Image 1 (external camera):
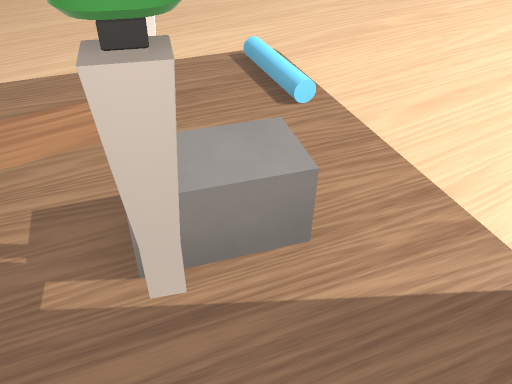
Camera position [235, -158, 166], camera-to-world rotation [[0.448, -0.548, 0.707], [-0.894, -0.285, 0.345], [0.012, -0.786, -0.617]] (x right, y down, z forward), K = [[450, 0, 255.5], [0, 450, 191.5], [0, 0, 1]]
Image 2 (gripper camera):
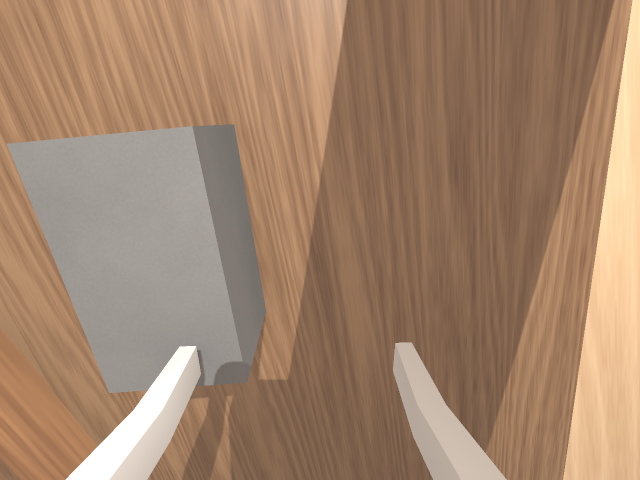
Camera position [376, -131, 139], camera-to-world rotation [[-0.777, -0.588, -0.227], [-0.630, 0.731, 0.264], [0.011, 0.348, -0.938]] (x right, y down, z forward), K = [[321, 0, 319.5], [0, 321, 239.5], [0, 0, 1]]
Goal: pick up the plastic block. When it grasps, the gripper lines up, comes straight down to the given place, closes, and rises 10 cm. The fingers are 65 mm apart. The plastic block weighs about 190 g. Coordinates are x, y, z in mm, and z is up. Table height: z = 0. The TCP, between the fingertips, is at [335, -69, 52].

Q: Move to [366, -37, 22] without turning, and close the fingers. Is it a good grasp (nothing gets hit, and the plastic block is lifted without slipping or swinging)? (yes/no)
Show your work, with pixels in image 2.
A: Open fingertips: [121, 321] and [274, 318]
Their height above the table: 22 mm
Way in: clear.
The fingers overlap it by 25 mm from their tips.
Width at the pads: 51 mm
Once gripped, the pads press on it about 5° from head-on.
Weight: about 190 g
Center of mass: [174, 252], 32 mm horizontally from the middle of where it's gripped
The pads can hold that.
Answer: yes

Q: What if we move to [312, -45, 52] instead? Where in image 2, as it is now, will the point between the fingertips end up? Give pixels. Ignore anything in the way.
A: [307, 430]

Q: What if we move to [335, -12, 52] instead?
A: [205, 453]

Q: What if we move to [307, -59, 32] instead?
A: [338, 373]

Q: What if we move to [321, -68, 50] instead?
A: [328, 375]

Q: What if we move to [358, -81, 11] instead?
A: [276, 245]

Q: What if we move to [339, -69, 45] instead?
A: [287, 338]
